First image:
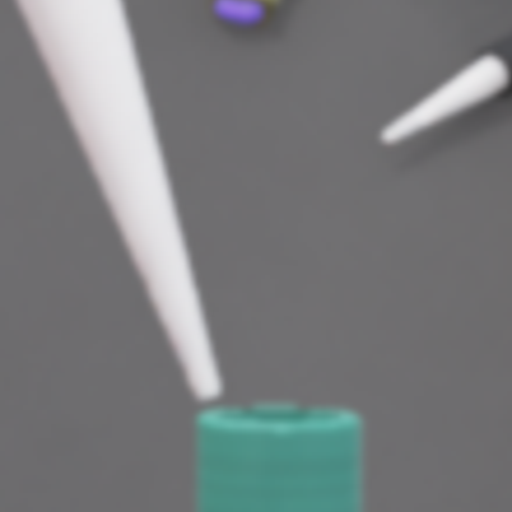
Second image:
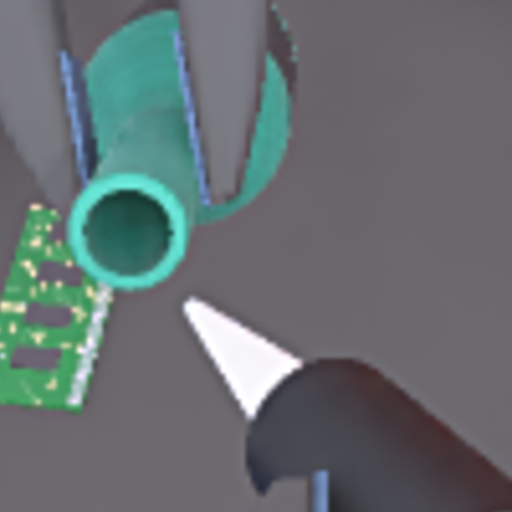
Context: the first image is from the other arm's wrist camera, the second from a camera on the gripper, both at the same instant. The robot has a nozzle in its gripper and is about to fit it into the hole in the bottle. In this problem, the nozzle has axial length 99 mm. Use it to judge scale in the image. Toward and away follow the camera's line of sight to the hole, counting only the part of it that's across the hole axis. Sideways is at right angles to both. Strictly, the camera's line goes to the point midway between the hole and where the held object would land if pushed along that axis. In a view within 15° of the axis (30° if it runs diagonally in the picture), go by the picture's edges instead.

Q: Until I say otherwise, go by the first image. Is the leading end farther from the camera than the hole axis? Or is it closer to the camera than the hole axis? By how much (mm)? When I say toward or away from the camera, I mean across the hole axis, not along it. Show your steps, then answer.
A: The first image: leading end at [208, 395], hole at [278, 416]
The second image: leading end at [192, 307], hole at [127, 232]
Let g be the gap along the axis, d the offset away from the first image's camera, and s the offset to the right in the first image
s ≈ -7.1 mm
In the first image it looks 2.1 mm out along the axis: 0.99 g + 0.11 d = 2.1
In the second image it looks 5.3 mm out along the axis: 0.26 g + 0.8 d + 0.54 s = 5.3
Solving: g = 0.9 mm, d = 11.1 mm
=> farther, 11.1 mm
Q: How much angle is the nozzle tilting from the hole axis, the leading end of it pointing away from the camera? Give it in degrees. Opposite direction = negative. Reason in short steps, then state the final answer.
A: If it were straight, the nozzle would be seen about 85° from end-on
It's seen about 88° from end-on
Its tail end leans 88 - 85 = 3° farther from the camera, so its leading end points closer to the camera
=> -3
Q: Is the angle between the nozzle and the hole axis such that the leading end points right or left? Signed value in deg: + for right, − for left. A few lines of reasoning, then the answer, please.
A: Leading end at [208, 395]
30 mm back along its center line: [115, 128]
If it were straight, that would be at [209, 110]
The difference has a component of 94.8 px left
At about 9.46 px/mm, that's 94.8 / 9.46 = 10.0 mm
Its tail end leans asin(10.0 / 30) = 19° that way, so its leading end points right
=> 19
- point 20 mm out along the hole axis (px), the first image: [278, 212]
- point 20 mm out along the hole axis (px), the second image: [109, 271]
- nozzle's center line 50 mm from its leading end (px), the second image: [315, 429]
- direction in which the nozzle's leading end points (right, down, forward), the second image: [-0.32, -0.13, 0.94]
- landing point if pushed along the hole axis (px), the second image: [193, 305]
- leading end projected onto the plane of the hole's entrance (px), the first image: [208, 404]
